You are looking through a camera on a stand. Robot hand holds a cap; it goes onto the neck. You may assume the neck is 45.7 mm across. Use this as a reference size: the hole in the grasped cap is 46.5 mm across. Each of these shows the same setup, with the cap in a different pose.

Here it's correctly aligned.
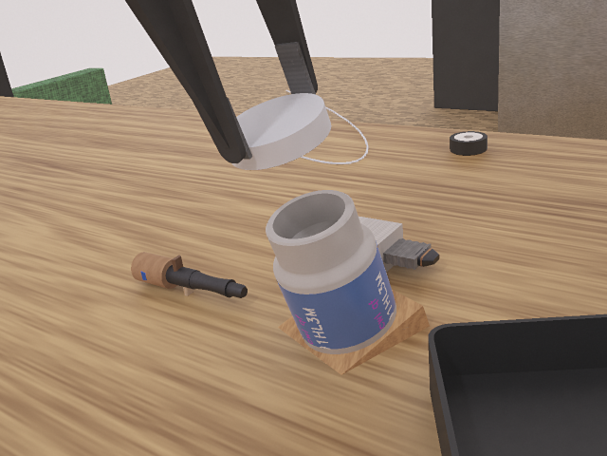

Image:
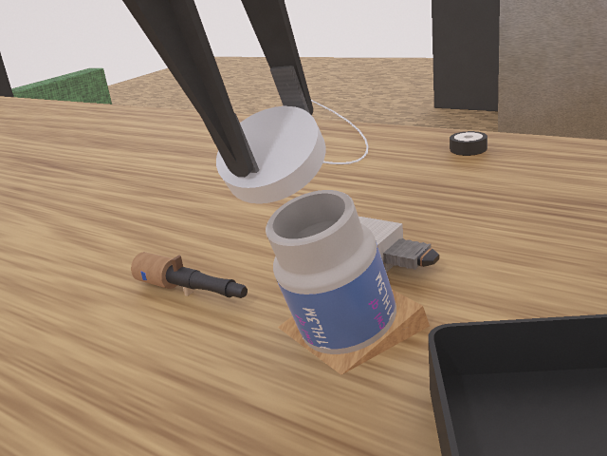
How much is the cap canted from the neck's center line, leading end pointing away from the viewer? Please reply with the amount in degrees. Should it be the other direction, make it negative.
16.2

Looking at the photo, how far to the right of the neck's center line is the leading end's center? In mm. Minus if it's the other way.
-5.5

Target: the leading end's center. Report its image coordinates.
[275, 161]

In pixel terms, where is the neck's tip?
[308, 215]

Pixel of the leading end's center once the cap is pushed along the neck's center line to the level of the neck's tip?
[299, 221]

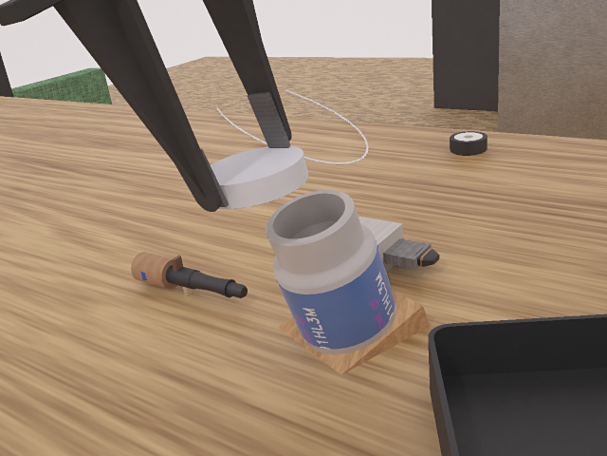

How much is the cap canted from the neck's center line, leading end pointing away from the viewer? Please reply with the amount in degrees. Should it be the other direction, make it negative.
-8.4

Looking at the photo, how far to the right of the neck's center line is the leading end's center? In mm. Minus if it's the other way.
-17.9

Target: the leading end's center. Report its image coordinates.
[256, 187]

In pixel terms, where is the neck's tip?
[308, 215]

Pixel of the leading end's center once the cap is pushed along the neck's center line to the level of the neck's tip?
[277, 234]
